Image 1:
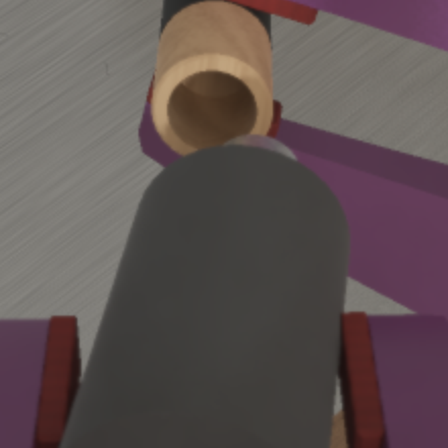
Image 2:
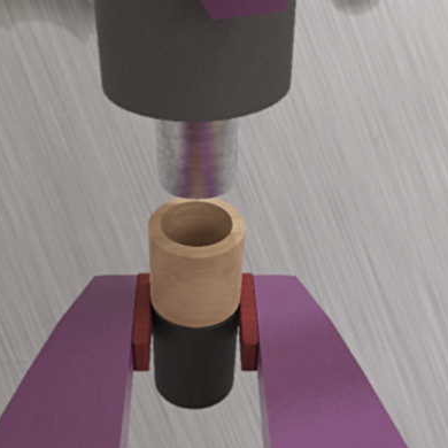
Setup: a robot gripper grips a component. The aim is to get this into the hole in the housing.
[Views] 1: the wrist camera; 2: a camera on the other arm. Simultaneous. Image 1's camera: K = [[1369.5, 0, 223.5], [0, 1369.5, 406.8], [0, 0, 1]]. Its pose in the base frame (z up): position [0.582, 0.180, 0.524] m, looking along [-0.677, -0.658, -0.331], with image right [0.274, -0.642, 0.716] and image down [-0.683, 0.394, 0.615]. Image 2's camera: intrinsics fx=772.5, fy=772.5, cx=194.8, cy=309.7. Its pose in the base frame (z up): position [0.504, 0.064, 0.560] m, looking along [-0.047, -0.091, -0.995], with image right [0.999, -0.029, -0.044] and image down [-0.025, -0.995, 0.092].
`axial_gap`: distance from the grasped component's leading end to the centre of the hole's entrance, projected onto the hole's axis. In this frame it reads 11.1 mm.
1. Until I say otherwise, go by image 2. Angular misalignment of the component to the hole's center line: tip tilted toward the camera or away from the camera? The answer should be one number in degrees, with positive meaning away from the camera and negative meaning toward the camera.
-6.2
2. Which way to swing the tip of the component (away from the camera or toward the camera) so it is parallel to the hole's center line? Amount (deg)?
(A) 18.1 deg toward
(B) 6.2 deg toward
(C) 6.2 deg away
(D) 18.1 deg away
C
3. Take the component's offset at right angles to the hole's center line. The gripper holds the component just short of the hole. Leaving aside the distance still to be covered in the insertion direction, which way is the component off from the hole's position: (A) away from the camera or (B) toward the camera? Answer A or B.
B
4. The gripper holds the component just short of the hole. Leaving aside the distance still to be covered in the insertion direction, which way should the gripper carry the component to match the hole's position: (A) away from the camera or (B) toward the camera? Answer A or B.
A
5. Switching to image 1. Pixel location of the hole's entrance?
[212, 111]
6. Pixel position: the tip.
[255, 173]
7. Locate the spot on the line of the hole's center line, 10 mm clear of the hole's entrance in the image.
[210, 157]
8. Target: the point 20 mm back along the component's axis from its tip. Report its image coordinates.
[233, 280]
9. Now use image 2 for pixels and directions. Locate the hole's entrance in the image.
[196, 223]
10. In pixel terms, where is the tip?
[197, 180]
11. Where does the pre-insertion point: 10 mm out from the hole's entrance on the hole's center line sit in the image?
[197, 163]
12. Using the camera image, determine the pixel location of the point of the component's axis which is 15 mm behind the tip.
[196, 63]
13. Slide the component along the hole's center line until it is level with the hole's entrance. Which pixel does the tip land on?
[196, 246]
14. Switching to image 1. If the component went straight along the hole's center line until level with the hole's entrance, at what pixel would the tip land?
[255, 122]
